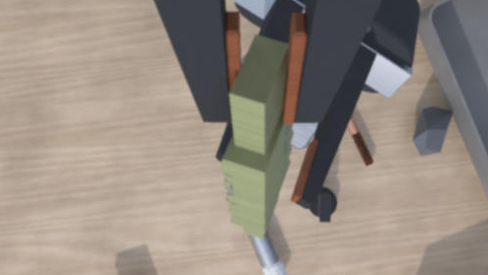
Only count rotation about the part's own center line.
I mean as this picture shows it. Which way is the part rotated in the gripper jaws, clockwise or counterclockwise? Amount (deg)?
20° clockwise

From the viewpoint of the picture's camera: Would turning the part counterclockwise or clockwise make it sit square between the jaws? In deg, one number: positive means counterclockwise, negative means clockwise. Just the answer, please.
20

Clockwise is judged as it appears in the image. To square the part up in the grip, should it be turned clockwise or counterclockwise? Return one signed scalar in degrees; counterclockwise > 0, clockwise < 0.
20

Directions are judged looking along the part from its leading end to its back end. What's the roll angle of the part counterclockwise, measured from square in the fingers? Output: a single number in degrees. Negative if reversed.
20
